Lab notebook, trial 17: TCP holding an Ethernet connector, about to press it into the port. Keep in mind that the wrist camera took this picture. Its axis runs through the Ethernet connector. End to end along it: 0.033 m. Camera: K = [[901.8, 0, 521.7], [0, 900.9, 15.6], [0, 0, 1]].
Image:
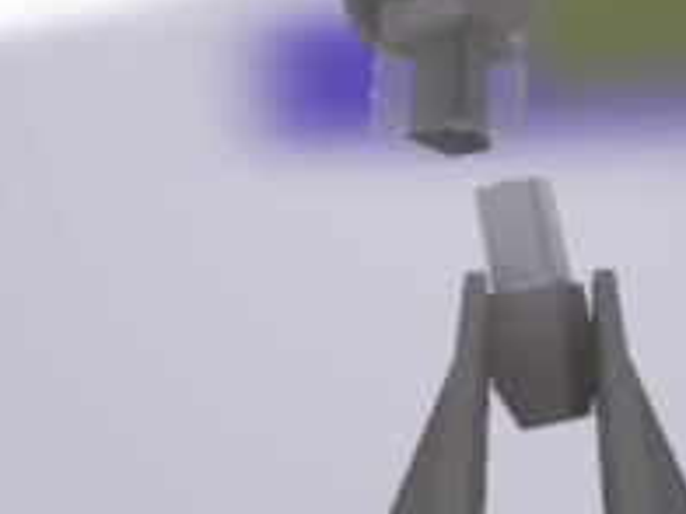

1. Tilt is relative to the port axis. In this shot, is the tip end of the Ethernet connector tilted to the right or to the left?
It's tilted to the left.
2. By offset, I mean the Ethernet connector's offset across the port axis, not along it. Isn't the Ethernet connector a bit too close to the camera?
Yes
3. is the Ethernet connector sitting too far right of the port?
yes
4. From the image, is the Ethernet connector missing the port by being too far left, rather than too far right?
No
